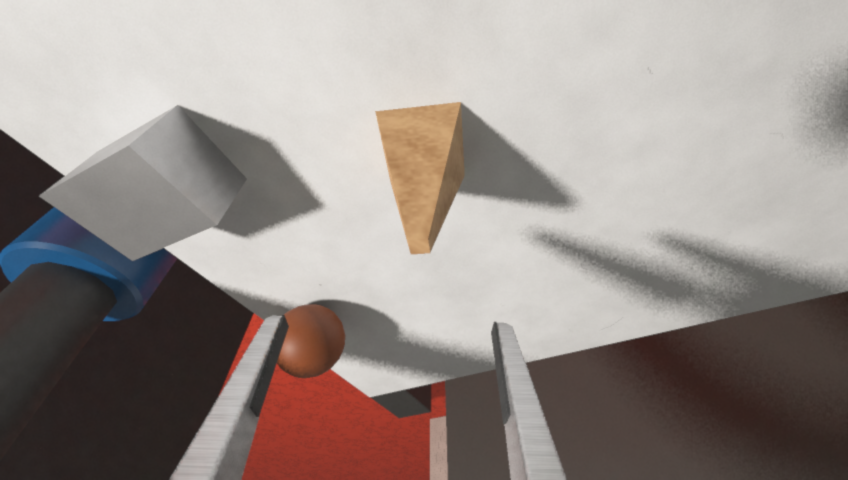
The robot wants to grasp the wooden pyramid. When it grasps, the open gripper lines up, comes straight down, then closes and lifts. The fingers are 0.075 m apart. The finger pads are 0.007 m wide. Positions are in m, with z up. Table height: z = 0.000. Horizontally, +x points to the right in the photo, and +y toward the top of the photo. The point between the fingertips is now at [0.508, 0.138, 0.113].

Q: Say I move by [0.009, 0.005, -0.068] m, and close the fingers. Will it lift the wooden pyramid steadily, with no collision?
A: Yes

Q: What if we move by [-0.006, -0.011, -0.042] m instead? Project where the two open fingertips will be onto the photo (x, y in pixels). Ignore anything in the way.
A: [305, 257] and [464, 263]

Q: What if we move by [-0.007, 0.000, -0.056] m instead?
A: [306, 221] and [463, 226]

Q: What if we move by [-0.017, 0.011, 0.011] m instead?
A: [214, 329] and [447, 336]

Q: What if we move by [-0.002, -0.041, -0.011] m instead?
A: [312, 351] and [473, 356]

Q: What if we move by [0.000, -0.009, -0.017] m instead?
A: [304, 298] and [484, 304]

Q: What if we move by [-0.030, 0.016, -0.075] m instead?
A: [261, 170] and [415, 175]

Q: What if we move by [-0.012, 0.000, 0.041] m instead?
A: [204, 443] and [468, 450]

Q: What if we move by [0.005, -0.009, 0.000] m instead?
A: [305, 334] and [501, 340]
